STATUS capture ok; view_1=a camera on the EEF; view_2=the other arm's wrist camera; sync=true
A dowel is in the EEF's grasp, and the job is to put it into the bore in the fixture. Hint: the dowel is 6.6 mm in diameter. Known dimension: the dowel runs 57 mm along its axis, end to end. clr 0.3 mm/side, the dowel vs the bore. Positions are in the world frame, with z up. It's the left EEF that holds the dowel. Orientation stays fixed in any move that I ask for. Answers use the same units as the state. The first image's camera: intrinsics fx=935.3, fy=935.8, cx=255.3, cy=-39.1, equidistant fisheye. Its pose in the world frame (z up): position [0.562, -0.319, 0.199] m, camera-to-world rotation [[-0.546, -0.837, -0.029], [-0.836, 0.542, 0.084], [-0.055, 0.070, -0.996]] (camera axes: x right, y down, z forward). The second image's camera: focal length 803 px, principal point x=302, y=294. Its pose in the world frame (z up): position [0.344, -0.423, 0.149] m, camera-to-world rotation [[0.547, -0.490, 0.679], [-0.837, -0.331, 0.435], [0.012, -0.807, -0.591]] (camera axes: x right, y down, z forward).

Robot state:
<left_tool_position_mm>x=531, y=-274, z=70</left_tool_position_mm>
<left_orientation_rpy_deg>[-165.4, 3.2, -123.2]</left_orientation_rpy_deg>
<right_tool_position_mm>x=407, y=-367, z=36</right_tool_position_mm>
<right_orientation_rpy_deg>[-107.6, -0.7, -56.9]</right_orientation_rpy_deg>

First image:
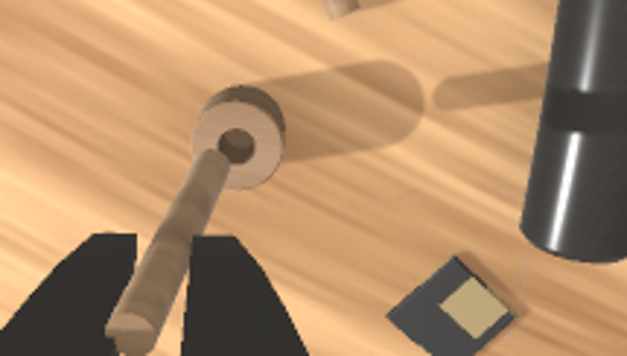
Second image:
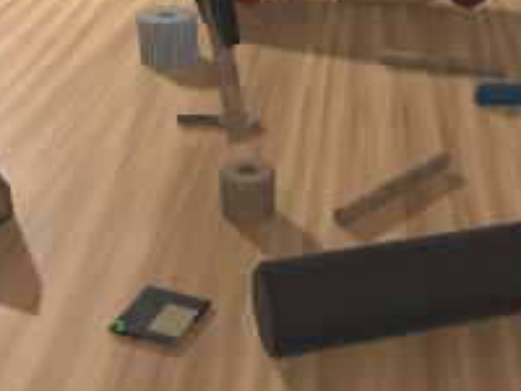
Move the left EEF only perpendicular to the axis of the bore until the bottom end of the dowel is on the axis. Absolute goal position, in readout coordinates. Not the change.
x=530, y=-278, z=70
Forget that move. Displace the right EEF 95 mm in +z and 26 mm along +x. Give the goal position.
x=433, y=-367, z=131
